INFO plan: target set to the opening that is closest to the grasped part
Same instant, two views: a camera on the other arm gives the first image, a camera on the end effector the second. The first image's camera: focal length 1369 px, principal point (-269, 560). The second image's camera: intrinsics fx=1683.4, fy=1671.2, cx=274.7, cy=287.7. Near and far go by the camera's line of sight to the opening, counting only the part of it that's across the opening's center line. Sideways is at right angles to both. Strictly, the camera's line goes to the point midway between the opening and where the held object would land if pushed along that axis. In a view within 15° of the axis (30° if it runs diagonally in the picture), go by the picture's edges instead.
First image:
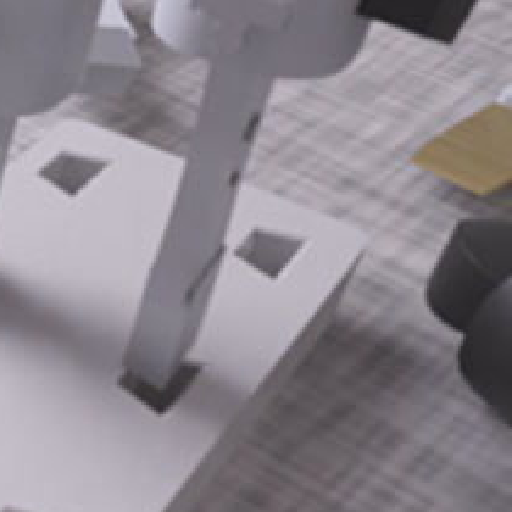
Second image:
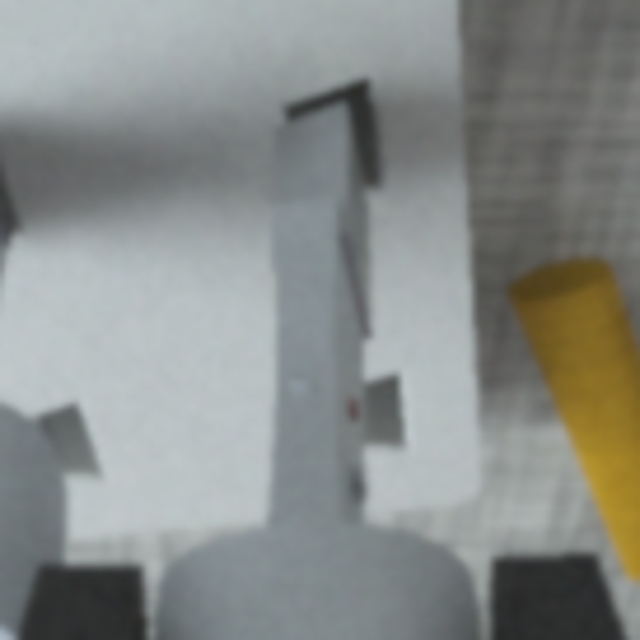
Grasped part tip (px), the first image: (156, 359)
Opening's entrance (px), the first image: (159, 377)
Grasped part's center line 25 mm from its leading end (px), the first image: (197, 224)
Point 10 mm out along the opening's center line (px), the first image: (177, 328)
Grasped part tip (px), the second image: (320, 157)
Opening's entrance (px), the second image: (335, 143)
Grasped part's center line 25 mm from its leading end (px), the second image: (321, 340)
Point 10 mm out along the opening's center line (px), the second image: (340, 210)
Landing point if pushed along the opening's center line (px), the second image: (319, 140)
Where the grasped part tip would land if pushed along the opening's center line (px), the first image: (151, 371)
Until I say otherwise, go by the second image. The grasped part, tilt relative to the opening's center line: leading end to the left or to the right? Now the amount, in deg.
Right, 2°
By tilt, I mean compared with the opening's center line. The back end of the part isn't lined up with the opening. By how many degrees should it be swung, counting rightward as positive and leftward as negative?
+2°
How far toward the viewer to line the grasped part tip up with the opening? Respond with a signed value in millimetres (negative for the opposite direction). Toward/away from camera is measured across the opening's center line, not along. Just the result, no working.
-0.6
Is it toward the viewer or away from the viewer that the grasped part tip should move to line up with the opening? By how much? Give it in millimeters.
Away, 0.6 mm
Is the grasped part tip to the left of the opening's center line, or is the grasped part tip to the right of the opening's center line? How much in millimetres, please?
Left, 1.7 mm
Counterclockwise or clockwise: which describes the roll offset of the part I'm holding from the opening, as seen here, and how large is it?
Counterclockwise, 4°.
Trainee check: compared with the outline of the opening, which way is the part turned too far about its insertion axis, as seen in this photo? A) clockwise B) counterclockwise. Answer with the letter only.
B
